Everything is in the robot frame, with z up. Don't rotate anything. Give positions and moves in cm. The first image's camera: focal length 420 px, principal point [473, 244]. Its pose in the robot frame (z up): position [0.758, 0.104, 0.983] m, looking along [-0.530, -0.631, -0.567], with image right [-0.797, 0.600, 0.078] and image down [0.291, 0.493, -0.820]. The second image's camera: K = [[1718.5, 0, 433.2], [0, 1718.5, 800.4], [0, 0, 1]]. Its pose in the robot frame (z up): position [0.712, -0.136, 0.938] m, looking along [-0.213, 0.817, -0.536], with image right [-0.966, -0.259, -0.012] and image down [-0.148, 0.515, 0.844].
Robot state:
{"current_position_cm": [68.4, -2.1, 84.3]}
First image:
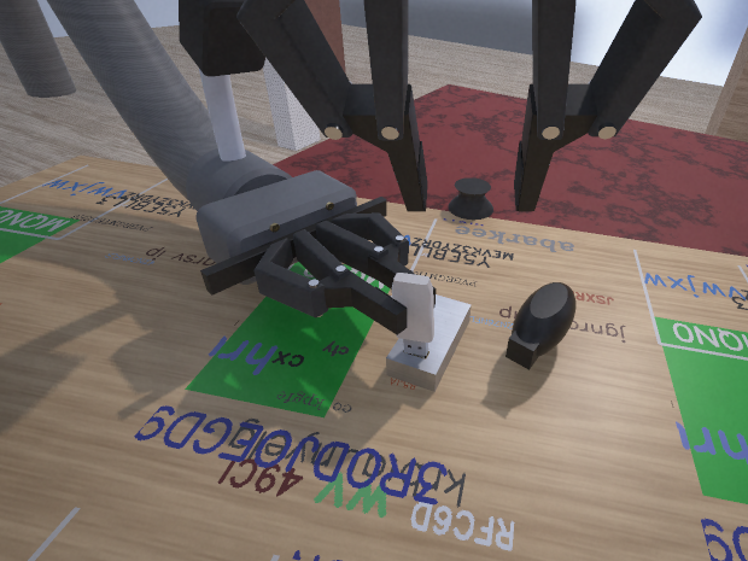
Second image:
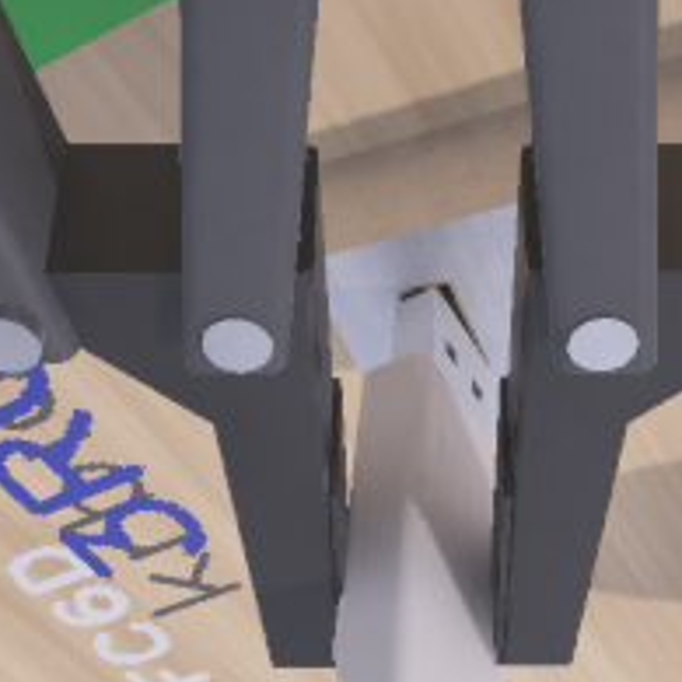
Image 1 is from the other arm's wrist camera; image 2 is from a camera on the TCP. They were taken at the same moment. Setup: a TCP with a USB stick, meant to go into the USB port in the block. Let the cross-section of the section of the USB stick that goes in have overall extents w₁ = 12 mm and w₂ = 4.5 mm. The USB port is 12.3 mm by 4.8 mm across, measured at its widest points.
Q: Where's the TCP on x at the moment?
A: 68.4
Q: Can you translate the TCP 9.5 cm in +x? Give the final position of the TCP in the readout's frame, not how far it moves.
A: [77.9, -2.1, 84.3]
